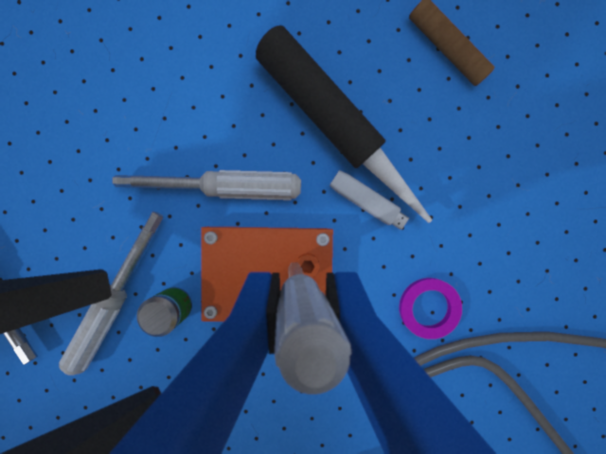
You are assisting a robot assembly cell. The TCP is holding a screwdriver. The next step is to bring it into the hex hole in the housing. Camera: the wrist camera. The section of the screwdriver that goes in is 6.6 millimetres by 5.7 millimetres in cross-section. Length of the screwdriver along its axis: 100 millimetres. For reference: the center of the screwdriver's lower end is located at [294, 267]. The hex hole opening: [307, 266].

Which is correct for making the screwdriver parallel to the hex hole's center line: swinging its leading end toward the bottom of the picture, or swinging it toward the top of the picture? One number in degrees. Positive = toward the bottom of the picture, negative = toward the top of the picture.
0
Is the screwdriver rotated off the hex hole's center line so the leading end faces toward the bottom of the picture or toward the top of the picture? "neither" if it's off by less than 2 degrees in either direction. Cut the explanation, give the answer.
neither
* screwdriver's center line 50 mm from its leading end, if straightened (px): [290, 293]
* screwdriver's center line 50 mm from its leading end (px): [300, 293]
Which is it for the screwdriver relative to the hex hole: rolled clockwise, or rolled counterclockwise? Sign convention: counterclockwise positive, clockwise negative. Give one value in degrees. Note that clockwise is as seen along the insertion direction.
1
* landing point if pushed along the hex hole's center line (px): [294, 266]
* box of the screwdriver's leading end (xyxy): [288, 262, 300, 273]
